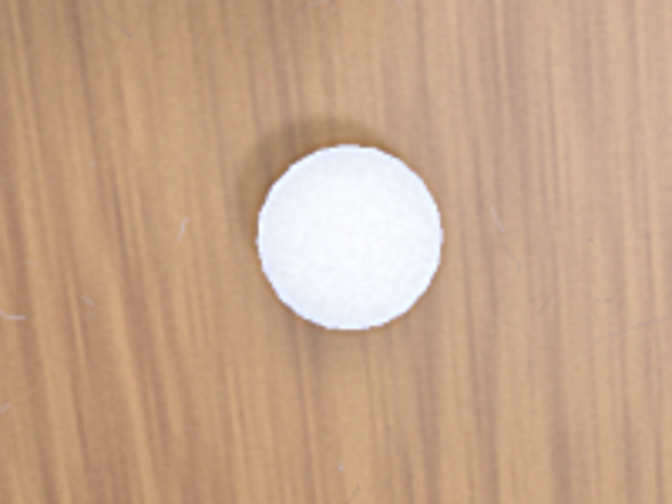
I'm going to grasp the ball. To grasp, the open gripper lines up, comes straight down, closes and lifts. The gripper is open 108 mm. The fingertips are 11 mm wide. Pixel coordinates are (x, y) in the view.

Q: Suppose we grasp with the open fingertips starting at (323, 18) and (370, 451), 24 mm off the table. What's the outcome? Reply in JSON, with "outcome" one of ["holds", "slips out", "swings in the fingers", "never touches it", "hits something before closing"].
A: {"outcome": "holds"}
